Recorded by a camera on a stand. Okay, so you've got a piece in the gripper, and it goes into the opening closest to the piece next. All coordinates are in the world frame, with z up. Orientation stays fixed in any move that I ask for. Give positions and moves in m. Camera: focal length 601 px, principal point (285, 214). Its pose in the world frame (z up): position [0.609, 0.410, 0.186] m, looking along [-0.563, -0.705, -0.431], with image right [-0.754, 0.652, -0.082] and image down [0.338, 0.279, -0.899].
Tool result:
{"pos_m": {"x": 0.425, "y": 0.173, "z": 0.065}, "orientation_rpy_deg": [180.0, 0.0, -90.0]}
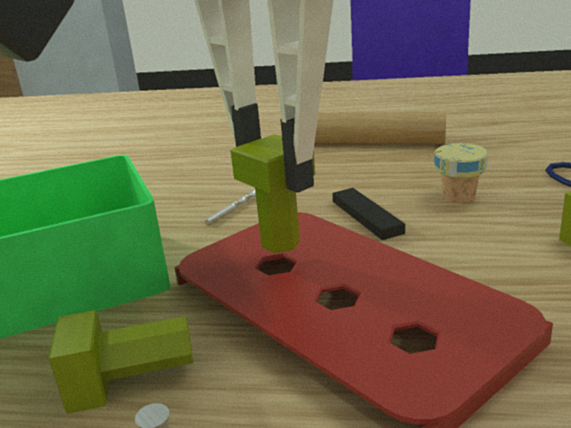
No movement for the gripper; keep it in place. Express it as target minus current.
{"x": 0.000, "y": 0.000, "z": 0.000}
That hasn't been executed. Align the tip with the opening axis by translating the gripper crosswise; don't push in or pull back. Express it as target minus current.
{"x": 0.005, "y": 0.001, "z": 0.000}
